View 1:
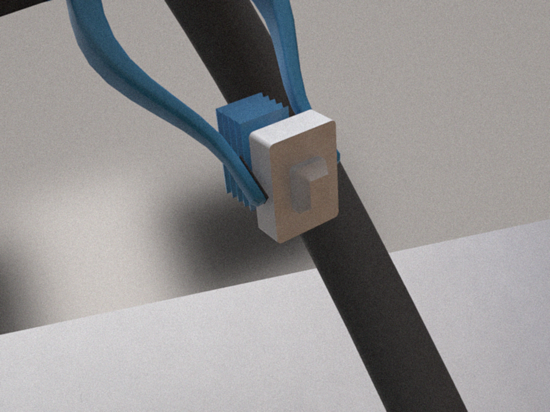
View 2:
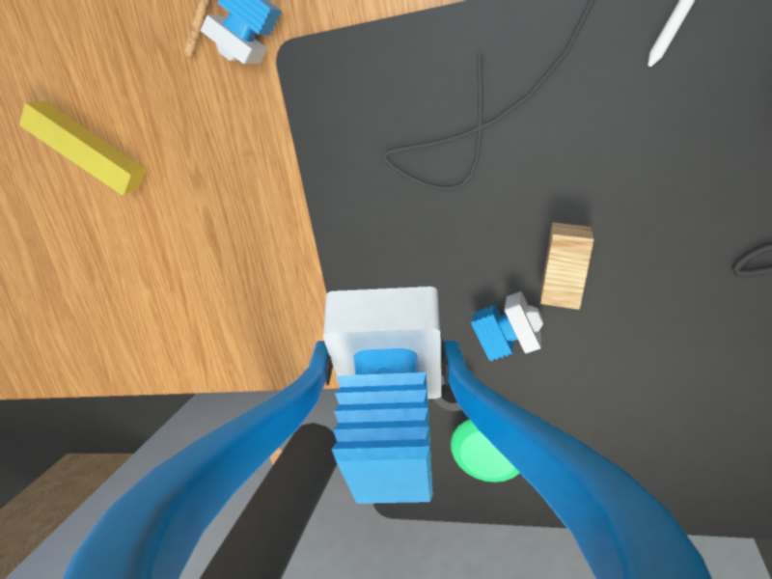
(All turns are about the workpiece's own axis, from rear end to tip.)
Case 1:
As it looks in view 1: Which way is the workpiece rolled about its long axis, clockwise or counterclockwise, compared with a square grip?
clockwise

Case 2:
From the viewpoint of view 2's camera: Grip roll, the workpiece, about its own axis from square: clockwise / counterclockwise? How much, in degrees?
counterclockwise, 5°

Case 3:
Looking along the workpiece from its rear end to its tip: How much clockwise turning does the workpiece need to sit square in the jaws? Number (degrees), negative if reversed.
5

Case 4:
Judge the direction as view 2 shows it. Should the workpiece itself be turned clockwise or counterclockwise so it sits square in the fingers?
clockwise
